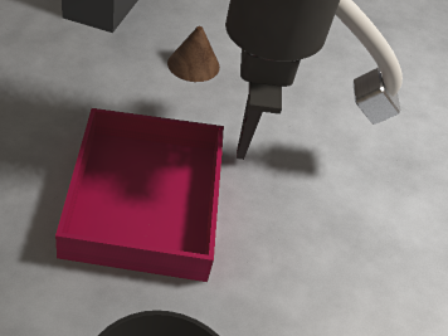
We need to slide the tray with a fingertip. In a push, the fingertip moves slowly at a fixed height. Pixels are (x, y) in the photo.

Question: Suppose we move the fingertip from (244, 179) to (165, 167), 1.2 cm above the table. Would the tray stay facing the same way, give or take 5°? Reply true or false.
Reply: false
